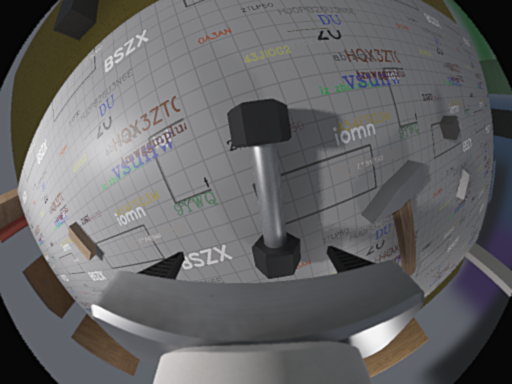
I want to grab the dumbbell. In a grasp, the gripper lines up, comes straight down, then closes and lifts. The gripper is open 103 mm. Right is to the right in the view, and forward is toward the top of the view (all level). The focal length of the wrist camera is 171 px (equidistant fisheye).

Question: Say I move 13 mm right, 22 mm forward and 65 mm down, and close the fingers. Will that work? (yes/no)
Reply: yes

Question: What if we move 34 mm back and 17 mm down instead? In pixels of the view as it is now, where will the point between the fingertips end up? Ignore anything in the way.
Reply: (255, 273)

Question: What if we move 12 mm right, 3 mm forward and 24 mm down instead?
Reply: (270, 233)

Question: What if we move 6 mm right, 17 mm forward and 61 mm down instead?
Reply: (260, 201)

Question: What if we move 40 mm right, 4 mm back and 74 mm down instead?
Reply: (290, 214)
